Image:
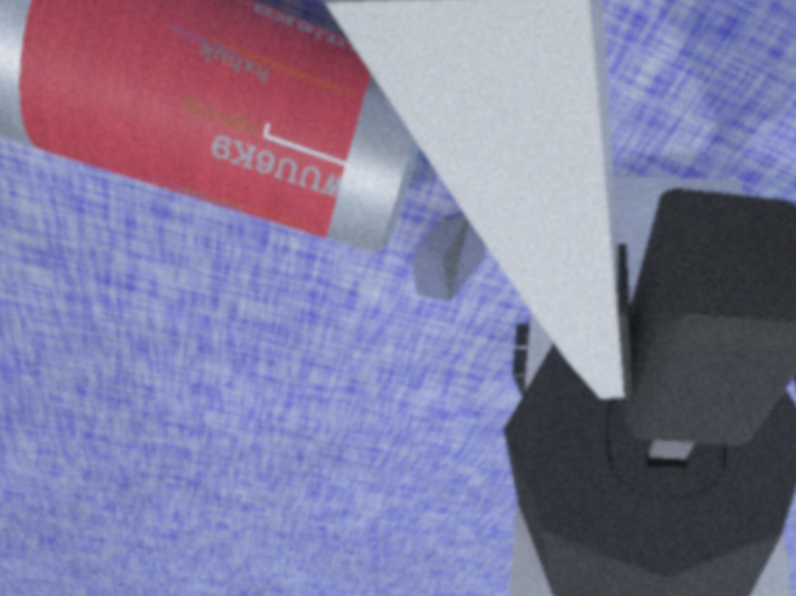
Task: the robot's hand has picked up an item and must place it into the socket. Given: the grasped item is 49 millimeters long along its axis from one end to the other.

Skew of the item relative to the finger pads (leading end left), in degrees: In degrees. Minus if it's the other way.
11

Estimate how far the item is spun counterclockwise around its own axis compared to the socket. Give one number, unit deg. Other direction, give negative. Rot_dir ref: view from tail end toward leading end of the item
0

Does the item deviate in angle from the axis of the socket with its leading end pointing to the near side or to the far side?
far side

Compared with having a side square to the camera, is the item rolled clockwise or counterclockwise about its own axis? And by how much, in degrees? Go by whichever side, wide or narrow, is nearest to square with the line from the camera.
counterclockwise, 23°

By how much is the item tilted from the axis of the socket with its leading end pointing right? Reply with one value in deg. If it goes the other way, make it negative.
-7

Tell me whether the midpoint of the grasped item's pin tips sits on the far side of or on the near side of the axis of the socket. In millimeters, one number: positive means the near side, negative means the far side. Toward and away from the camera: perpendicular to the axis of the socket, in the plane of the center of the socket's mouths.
3.2

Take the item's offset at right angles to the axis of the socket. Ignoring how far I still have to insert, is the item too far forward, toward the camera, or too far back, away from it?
It's too far forward.
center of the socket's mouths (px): x=666, y=431
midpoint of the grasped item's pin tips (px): x=666, y=421
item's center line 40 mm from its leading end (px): x=723, y=296
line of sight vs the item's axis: 27°
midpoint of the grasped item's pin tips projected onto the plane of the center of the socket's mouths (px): x=662, y=445
